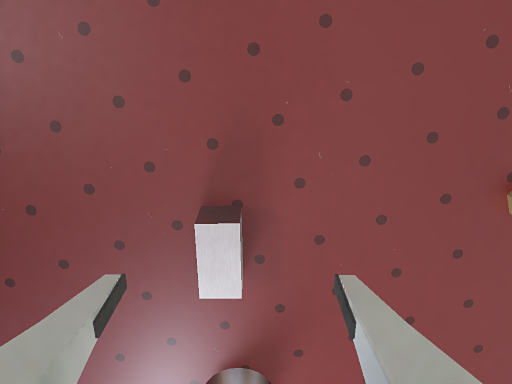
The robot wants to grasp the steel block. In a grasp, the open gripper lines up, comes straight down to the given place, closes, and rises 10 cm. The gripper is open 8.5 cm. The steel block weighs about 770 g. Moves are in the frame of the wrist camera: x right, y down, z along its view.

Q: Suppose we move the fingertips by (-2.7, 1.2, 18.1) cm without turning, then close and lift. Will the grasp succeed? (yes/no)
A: yes

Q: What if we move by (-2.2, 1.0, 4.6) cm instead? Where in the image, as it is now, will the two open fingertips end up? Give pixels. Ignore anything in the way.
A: (114, 278) and (274, 279)

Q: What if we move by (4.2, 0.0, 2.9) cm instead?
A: (234, 266) and (409, 267)

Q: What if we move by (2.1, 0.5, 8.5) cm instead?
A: (205, 256) and (339, 257)

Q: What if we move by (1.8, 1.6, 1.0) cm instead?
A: (175, 310) and (370, 311)

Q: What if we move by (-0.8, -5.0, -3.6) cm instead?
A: (61, 146) and (330, 147)

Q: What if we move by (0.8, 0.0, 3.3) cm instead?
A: (164, 265) and (335, 265)

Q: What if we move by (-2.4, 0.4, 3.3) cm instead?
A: (100, 272) and (272, 273)

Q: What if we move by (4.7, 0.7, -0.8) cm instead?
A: (239, 302) and (457, 302)
